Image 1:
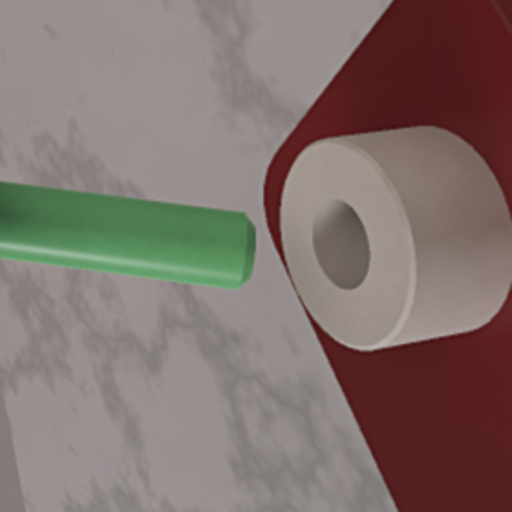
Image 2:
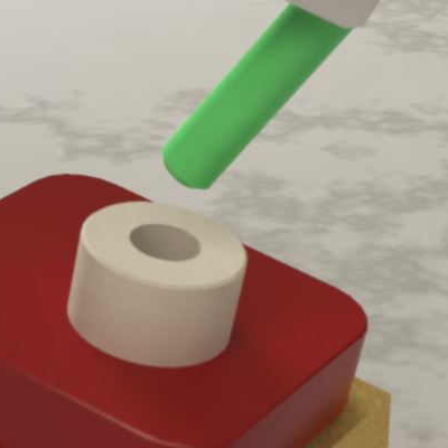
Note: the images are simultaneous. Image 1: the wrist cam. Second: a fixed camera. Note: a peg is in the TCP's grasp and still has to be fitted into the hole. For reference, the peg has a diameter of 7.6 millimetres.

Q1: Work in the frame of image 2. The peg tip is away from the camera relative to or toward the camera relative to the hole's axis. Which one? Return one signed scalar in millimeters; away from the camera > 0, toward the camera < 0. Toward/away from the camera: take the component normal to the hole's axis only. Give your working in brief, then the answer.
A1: Image 2: tip at [181, 172], hole at [165, 242]
Image 1: tip at [250, 252], hole at [340, 243]
Let g be the gap along the axis, d the offset away from image 2's camera, and s the offset to the right in image 2
s ≈ 0.2 mm
In image 2 it looks 8.7 mm out along the axis: 0.87 g + 0.49 d = 8.7
In image 1 it looks -0.6 mm across the axis (down is positive): 0.77 d - 0.64 s = -0.6
Solving: g = 10.3 mm, d = -0.6 mm
Answer: -0.6
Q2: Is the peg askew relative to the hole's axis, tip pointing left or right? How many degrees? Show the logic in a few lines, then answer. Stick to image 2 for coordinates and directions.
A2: Tip at [181, 172]
20 mm back along its center line: [284, 57]
If it were straight, that would be at [211, 23]
The difference has a component of 78.3 px right
At about 8.49 px/mm, that's 78.3 / 8.49 = 9.2 mm
Its back end leans asin(9.2 / 20) = 27° that way, so its tip points left
Answer: left, 27°
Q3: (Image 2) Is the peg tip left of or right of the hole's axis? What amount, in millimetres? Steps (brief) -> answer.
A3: Tip at [181, 172], hole at [165, 242]
Gap along the axis ≈ 10.3 mm
Pushed straight in, it lands at [166, 244]
Its miss has a component of 1.4 px right
Scale that way ≈ 7.99 px/mm
Offset = 1.4 / 7.99 = 0.2 mm
Answer: right, 0.2 mm
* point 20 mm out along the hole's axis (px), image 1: [162, 272]
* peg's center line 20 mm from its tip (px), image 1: [46, 225]
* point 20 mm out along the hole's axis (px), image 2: [194, 99]
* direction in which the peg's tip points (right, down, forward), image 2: [-0.64, 0.65, 0.41]
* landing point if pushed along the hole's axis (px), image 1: [340, 238]
